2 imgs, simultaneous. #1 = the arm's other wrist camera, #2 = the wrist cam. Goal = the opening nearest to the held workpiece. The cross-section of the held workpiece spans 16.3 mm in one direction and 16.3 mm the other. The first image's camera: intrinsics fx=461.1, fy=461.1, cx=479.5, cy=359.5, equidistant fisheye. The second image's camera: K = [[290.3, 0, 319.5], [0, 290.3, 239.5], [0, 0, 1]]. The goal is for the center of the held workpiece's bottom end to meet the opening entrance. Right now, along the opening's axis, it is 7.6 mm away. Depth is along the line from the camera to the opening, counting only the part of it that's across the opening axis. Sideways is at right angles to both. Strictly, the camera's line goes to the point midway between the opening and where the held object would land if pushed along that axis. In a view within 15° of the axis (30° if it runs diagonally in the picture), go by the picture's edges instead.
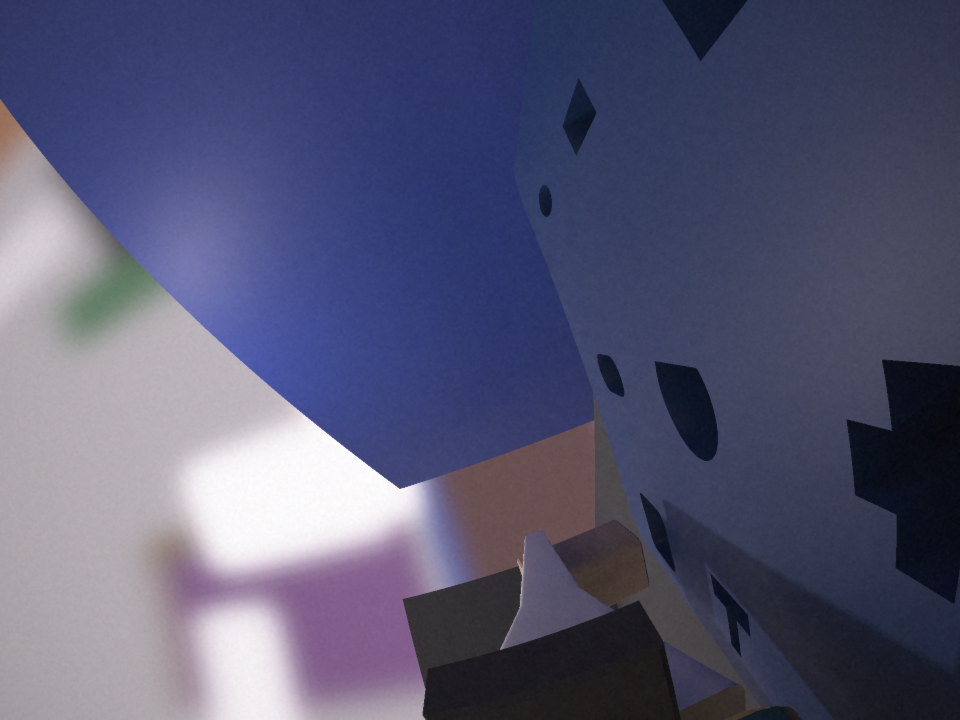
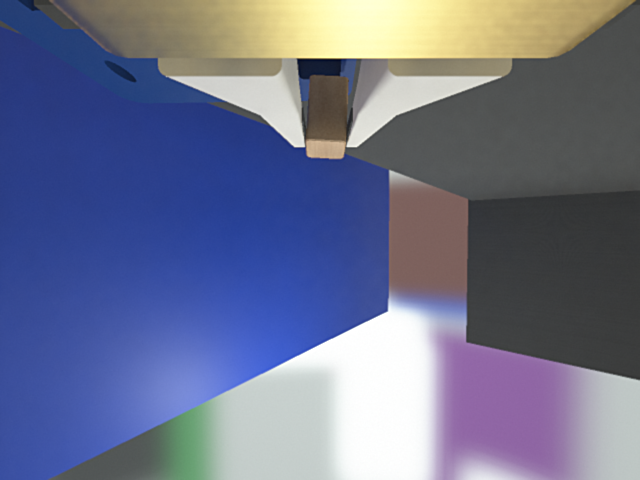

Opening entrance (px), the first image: (657, 531)
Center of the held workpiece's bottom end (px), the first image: (632, 552)
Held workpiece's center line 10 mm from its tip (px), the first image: (598, 567)
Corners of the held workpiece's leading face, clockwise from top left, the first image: (614, 518), (640, 539), (650, 587), (625, 563)
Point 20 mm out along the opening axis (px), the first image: (585, 560)
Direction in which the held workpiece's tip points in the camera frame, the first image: [0.94, -0.30, 0.14]
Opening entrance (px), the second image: (319, 68)
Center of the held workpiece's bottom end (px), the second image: (328, 88)
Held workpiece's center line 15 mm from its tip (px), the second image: (326, 120)
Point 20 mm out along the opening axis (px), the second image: (319, 115)
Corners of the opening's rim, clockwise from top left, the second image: (294, 55), (341, 54), (340, 79), (299, 79)
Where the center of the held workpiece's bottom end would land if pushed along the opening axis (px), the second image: (328, 70)
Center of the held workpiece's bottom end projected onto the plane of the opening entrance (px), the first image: (658, 541)

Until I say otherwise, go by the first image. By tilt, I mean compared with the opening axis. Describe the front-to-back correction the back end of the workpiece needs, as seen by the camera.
Leaning away from the camera

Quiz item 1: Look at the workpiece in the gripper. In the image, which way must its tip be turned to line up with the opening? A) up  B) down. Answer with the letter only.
B

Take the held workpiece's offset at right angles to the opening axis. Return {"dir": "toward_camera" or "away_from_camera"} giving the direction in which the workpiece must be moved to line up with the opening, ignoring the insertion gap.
{"dir": "toward_camera"}

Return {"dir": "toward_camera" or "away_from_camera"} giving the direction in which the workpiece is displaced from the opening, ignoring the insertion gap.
{"dir": "away_from_camera"}

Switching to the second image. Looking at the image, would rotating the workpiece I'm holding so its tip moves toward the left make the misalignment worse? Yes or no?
No

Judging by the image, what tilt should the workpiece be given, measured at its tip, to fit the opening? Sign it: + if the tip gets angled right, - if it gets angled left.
-3°
